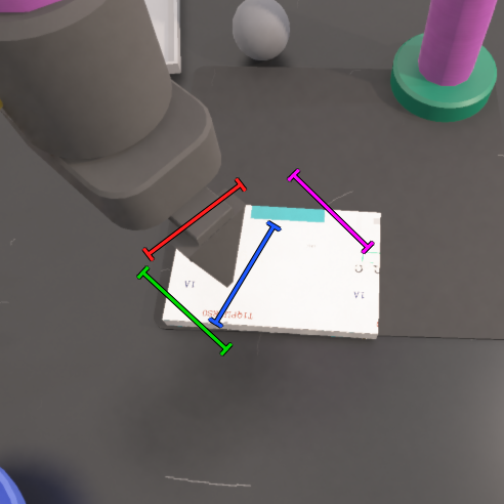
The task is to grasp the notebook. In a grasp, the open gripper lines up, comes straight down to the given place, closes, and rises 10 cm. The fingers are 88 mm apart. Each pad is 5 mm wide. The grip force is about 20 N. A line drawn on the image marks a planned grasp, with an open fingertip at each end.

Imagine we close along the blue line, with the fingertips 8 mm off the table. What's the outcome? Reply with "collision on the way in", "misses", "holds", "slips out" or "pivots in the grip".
collision on the way in
